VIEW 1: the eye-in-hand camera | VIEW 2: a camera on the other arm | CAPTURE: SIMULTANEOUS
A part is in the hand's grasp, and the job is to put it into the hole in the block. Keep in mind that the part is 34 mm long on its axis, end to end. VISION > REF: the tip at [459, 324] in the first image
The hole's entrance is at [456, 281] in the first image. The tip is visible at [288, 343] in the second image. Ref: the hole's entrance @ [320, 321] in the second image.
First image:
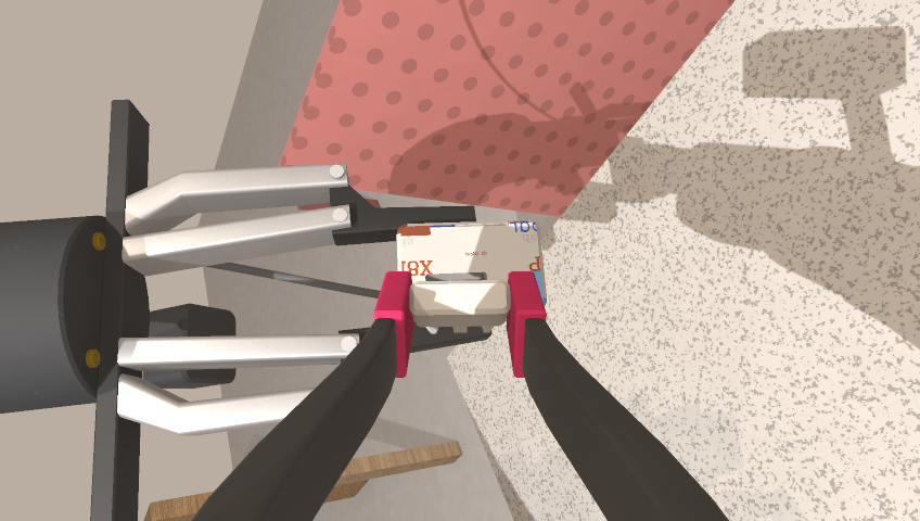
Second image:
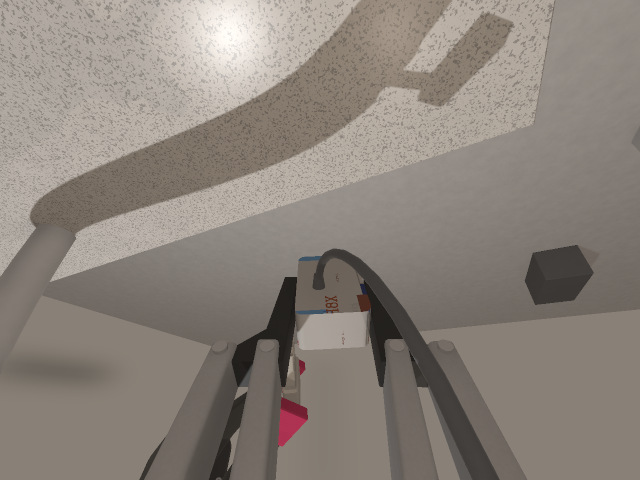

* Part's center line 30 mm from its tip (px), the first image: [459, 300]
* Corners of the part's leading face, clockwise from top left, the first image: [430, 316], [489, 315], [489, 332], [430, 333]
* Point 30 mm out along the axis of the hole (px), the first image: [464, 251]
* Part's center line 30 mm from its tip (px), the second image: [292, 390]
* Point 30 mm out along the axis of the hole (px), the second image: [321, 367]
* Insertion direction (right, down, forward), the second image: [-0.02, -0.91, -0.42]
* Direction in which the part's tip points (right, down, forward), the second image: [-0.03, -0.94, -0.35]
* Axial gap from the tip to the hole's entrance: 1.19 cm
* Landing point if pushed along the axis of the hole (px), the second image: [286, 324]
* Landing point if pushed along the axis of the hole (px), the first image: [457, 332]
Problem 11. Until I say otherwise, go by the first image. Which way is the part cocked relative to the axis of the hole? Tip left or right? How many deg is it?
Right, 4.3°
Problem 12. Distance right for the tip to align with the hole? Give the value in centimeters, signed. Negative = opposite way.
-0.01
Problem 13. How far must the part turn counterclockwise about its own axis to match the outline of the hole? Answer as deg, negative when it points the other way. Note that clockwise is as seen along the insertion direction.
2.5
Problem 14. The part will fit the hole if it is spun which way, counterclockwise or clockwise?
counterclockwise
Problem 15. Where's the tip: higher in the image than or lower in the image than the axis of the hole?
Lower
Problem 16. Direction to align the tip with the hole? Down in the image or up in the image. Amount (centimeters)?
Up, 1.55 cm
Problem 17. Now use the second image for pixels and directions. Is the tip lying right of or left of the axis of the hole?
Left
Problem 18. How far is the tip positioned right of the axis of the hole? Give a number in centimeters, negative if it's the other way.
-1.55
